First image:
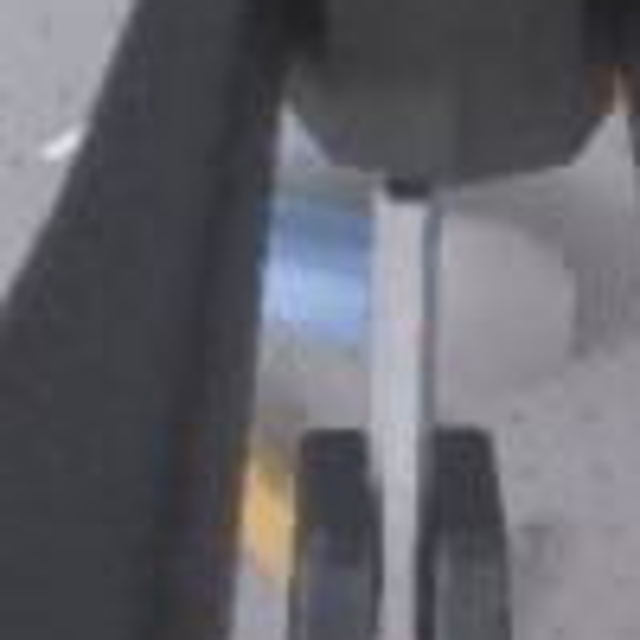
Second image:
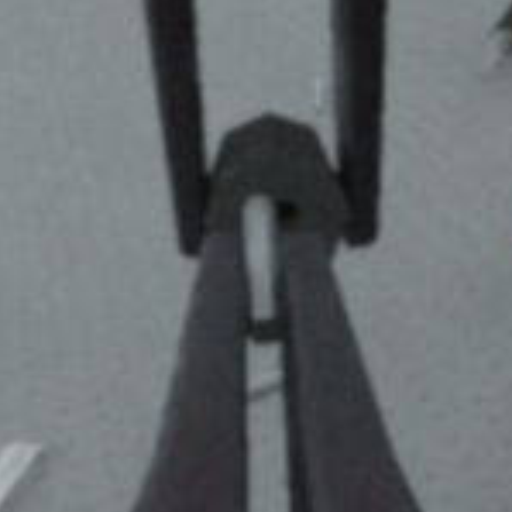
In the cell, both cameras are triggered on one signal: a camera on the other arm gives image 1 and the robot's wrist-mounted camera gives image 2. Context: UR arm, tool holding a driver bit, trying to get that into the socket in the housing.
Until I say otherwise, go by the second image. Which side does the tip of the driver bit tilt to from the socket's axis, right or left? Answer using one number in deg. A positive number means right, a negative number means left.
1
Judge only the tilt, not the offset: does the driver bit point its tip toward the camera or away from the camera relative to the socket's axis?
Toward
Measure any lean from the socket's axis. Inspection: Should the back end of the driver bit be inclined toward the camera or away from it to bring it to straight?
The back end should be inclined 3° toward the camera.
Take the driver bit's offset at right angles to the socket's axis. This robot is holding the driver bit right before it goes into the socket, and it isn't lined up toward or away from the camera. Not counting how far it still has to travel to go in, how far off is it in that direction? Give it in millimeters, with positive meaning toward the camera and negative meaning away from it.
+3.2 mm
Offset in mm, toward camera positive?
3.2 mm
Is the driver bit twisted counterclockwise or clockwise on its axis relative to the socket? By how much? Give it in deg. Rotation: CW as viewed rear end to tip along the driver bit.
Unclear from this view: probably between 3° clockwise and 26° counterclockwise. A closer look or another angle would help.
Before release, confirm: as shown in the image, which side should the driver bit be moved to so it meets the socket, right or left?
Right
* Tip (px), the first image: (407, 185)
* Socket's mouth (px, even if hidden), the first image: (465, 117)
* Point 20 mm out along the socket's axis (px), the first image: (462, 352)
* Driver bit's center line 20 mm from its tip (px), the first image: (402, 409)
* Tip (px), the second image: (259, 207)
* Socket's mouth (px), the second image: (285, 215)
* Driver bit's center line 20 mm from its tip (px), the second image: (261, 257)
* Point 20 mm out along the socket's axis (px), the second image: (292, 258)
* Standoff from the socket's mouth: 4.0 mm
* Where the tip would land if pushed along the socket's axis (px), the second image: (258, 200)
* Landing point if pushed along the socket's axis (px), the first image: (407, 135)
